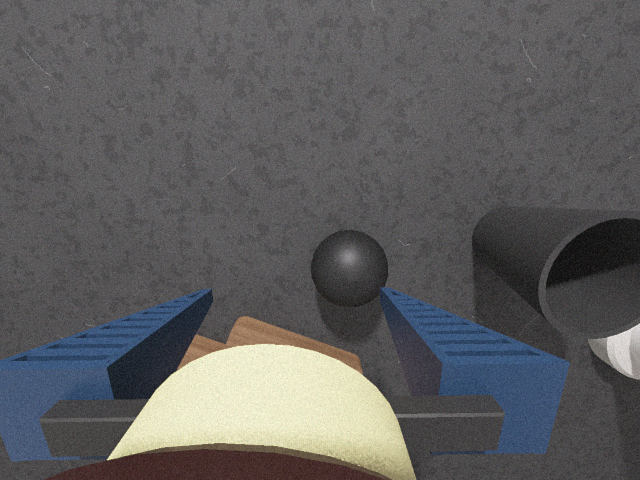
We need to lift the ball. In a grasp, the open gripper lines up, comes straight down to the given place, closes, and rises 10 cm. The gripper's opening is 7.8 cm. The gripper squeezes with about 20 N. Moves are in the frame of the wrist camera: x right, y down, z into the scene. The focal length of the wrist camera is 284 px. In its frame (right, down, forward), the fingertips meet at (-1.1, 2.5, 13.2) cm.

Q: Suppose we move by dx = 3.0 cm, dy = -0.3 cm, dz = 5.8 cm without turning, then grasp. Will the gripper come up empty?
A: No
